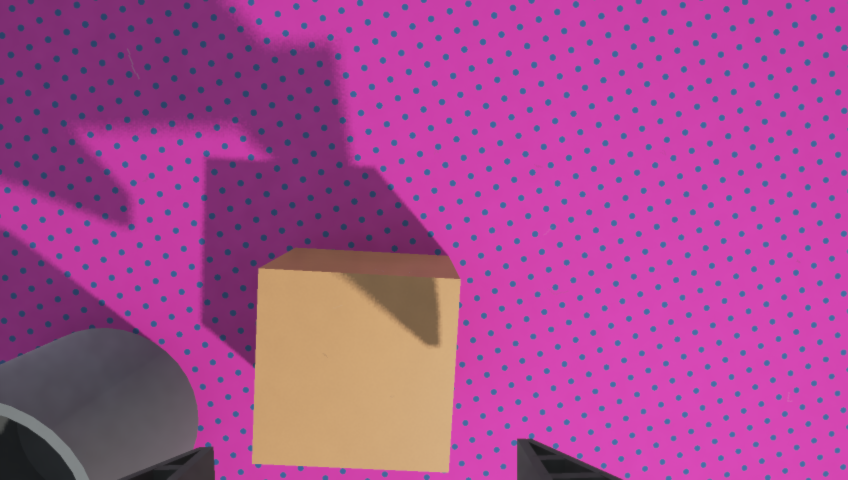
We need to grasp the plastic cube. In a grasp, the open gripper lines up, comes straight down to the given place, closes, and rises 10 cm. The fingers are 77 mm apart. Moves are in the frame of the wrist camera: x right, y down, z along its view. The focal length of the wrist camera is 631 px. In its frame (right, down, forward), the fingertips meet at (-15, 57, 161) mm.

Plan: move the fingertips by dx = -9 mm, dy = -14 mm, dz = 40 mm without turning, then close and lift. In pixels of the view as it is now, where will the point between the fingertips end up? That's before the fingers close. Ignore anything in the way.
(349, 376)

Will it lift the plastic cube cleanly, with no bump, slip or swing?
No.

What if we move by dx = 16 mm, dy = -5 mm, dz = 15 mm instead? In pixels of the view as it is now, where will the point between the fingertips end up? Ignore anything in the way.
(429, 426)

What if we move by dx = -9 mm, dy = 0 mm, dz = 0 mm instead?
(330, 464)

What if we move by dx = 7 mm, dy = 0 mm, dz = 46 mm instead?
(400, 415)

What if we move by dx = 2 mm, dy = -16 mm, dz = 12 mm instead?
(378, 392)

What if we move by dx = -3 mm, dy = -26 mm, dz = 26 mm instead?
(365, 346)

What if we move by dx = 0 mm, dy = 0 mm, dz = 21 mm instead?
(373, 439)

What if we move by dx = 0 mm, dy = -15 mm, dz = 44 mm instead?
(378, 371)
